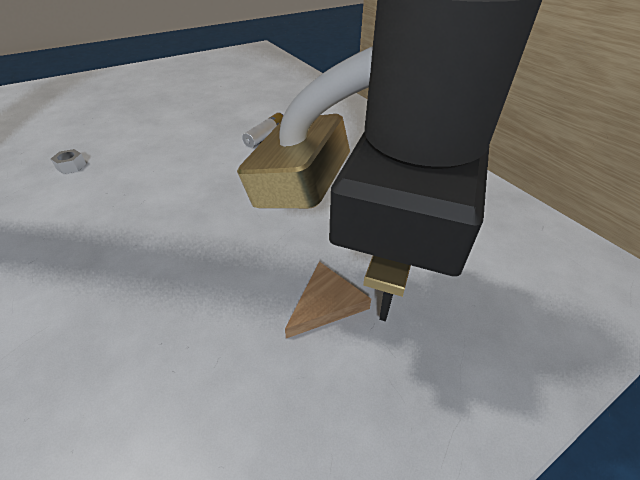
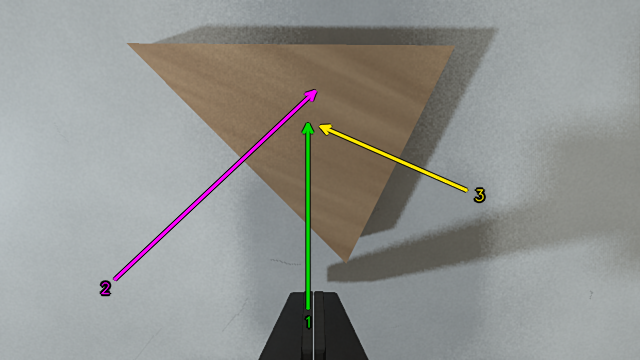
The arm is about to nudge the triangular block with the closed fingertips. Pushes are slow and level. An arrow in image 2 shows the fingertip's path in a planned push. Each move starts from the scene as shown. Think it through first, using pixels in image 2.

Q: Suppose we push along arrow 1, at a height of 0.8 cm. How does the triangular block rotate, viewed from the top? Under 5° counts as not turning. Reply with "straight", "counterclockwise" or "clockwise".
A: Center of mass: (311, 120)
Path: (308, 308) to (307, 124)
Looking along the push, its line passes 0.1 cm left of the center of mass.
The fingertip meets that side 47° from head-on, so it slides along it, and the force ends up right of the center of mass.
That turns it counterclockwise.
Answer: counterclockwise

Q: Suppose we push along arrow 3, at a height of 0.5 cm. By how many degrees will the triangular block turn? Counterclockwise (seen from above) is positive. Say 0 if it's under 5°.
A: Center of mass: (311, 120)
Path: (466, 190) to (321, 126)
Looking along the push, its line passes 0.1 cm left of the center of mass.
That leaves almost no lever to turn it.
Answer: 0
